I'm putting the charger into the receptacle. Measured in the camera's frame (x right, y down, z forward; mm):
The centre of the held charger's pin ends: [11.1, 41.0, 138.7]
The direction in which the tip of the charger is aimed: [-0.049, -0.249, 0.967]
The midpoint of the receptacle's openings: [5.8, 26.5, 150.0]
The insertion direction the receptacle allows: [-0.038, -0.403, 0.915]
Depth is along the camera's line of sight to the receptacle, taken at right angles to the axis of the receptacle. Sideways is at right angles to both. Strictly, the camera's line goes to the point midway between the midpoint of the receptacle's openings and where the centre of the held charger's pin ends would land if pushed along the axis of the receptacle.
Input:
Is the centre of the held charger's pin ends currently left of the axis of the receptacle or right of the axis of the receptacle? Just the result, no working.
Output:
Right

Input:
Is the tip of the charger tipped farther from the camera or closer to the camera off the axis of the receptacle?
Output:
Farther

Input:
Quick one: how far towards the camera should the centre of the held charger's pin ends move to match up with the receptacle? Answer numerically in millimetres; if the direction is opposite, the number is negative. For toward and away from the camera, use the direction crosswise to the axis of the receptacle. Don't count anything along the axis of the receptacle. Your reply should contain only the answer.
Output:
9

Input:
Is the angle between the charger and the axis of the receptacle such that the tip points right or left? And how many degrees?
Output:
Left, 2°
